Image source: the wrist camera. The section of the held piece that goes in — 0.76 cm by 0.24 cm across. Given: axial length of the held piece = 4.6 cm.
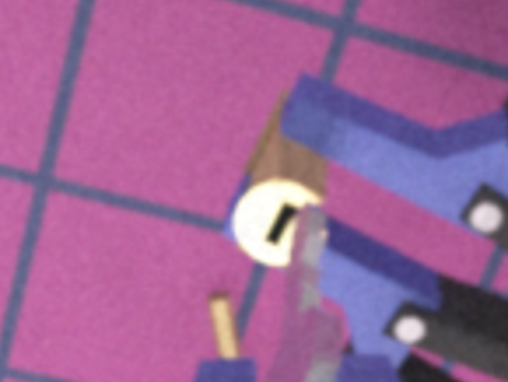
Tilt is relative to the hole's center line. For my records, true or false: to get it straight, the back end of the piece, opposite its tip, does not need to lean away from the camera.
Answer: True
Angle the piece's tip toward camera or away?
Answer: away
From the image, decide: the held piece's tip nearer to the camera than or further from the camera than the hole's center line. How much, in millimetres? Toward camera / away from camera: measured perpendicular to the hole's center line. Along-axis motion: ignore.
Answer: 10.9 mm nearer
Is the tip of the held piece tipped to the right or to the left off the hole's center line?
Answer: left
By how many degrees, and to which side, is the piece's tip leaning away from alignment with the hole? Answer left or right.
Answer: 2 degrees, left
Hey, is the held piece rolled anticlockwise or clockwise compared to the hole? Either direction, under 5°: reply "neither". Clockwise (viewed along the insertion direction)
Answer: neither
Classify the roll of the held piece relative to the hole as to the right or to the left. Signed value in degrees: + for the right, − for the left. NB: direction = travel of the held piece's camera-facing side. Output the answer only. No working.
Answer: 0
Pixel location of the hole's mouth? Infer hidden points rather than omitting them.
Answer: (280, 223)
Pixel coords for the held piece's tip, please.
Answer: (309, 207)
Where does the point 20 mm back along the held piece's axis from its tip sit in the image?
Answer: (302, 297)
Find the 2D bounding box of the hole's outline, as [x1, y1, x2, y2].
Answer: [260, 198, 300, 249]
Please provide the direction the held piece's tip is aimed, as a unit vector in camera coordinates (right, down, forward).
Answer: [0.05, -0.67, 0.74]
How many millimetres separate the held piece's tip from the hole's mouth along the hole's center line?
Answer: 16.1 mm
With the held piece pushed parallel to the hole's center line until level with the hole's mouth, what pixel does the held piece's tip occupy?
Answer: (314, 161)
